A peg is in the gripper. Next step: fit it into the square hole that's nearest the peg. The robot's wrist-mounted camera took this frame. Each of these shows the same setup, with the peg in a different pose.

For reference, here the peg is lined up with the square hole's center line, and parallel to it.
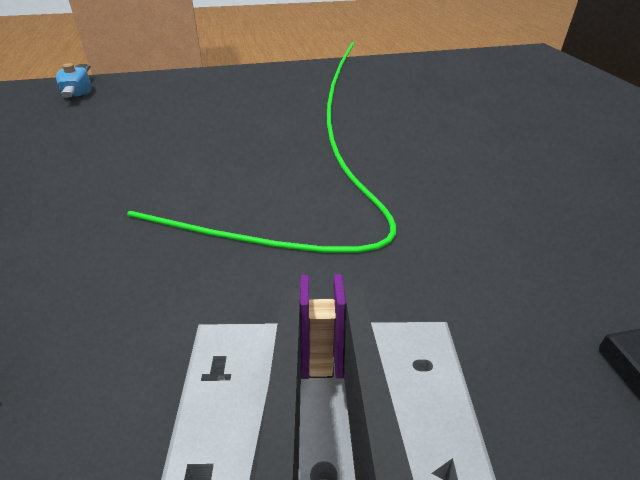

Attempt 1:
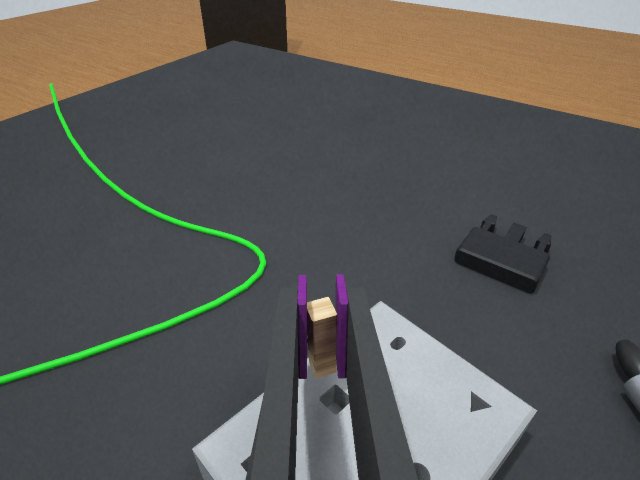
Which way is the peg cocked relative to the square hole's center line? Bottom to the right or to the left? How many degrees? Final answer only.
1.6° right

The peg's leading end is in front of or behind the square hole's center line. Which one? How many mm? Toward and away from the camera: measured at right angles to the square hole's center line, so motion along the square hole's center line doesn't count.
4.1 mm behind

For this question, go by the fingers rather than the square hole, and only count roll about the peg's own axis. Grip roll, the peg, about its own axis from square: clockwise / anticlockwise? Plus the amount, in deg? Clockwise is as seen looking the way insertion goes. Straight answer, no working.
17.3° anticlockwise

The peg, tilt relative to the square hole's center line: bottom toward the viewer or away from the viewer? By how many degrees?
0.5° away

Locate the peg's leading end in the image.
[322, 366]

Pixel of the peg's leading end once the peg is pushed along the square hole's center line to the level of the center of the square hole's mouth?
[322, 387]

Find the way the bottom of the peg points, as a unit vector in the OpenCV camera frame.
[0.02, 0.77, 0.64]

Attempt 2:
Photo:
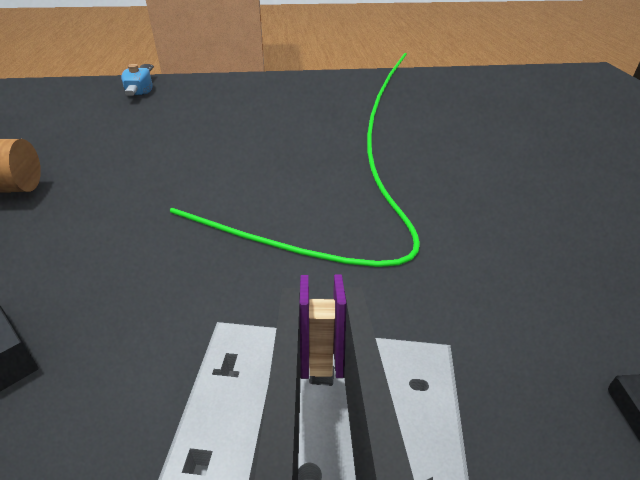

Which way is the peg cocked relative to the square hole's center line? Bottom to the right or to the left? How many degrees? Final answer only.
0.0°

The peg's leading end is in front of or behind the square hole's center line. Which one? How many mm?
3.9 mm in front

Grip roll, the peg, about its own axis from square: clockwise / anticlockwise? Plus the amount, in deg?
1.8° clockwise

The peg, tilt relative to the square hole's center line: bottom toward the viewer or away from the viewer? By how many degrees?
0.2° toward

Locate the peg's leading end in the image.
[320, 366]

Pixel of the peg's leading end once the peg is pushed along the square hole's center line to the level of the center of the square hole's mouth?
[320, 384]

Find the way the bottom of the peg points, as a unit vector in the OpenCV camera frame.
[-0.01, 0.77, 0.64]

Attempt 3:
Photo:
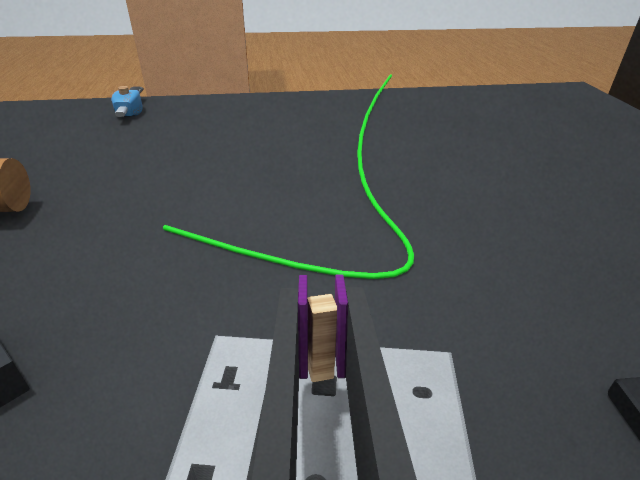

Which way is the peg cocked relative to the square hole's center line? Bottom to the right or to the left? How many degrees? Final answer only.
0.3° left

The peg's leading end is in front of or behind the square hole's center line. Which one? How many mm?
3.8 mm in front

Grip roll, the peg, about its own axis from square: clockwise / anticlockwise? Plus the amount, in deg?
12.5° anticlockwise

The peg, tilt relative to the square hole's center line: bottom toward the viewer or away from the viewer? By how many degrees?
5.2° toward

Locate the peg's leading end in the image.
[320, 371]

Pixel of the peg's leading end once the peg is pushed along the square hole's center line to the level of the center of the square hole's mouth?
[319, 395]

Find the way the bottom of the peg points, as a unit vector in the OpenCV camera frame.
[-0.02, 0.85, 0.53]
